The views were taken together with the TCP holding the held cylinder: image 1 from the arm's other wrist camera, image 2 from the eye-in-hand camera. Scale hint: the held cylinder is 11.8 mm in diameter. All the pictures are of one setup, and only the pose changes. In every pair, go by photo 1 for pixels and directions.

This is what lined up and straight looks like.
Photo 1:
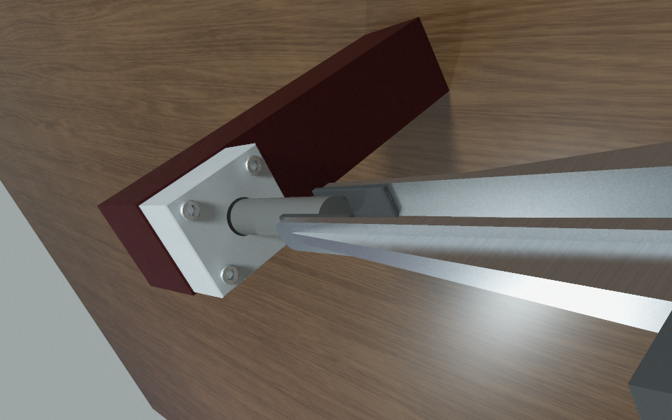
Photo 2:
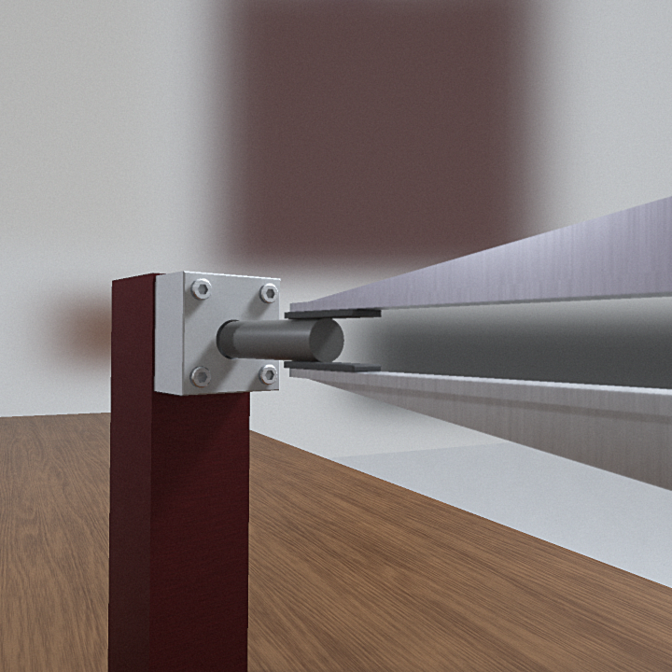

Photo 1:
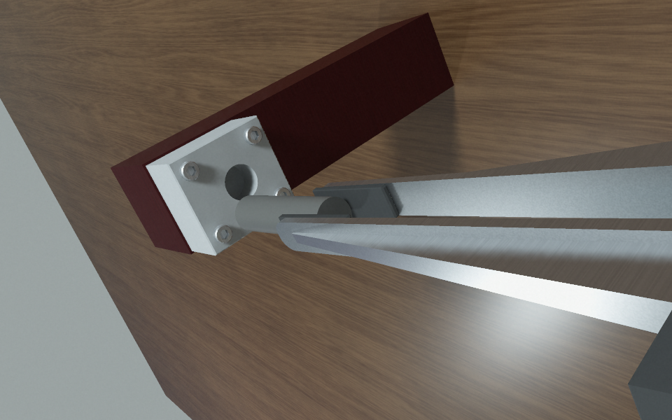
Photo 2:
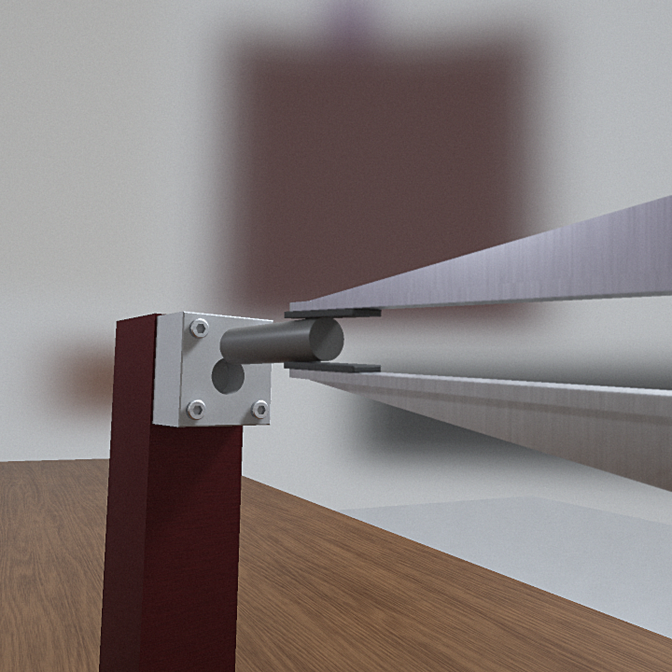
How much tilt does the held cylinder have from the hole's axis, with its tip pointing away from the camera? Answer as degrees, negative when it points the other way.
0

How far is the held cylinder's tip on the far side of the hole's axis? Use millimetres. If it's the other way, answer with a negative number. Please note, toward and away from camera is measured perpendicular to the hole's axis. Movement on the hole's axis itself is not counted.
-4.5

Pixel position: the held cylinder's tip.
(251,213)

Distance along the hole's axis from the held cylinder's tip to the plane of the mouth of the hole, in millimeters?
16.3 mm
